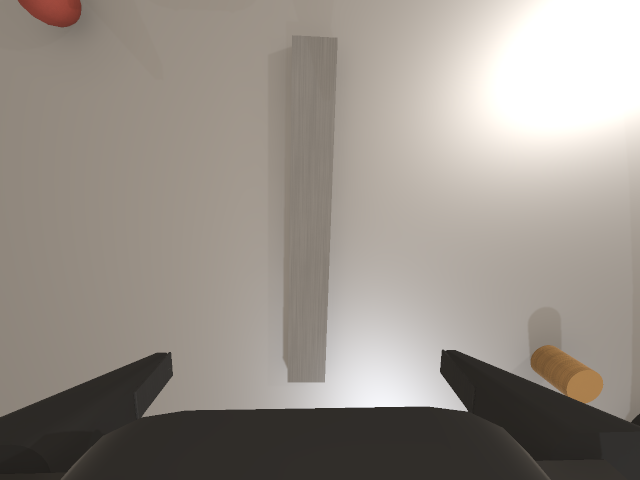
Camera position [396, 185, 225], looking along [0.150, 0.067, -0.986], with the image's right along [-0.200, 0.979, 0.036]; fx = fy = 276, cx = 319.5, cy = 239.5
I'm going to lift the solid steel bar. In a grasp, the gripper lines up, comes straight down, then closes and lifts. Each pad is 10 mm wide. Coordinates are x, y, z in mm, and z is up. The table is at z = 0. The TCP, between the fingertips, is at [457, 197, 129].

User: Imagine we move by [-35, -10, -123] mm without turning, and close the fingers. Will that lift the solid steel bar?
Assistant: Yes.

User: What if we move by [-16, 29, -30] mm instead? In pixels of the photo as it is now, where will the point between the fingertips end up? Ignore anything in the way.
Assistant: [375, 304]

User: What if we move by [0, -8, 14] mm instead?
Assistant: [284, 382]

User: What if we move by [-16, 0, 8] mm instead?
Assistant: [316, 334]

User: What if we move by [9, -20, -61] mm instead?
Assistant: [274, 308]

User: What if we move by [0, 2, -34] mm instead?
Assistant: [312, 321]

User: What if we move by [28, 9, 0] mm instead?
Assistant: [316, 429]

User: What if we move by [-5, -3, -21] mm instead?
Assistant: [303, 322]

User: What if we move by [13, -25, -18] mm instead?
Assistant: [247, 356]
